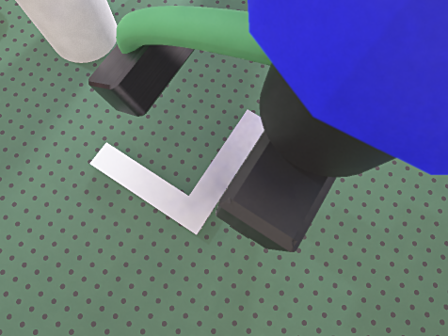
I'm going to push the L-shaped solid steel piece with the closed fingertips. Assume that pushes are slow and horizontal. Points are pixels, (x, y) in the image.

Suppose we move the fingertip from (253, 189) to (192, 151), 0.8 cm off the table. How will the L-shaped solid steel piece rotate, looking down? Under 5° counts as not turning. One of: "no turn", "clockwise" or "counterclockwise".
counterclockwise

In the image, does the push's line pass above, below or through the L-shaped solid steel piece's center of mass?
Above it

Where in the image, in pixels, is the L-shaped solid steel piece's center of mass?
(188, 175)

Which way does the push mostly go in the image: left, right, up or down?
left
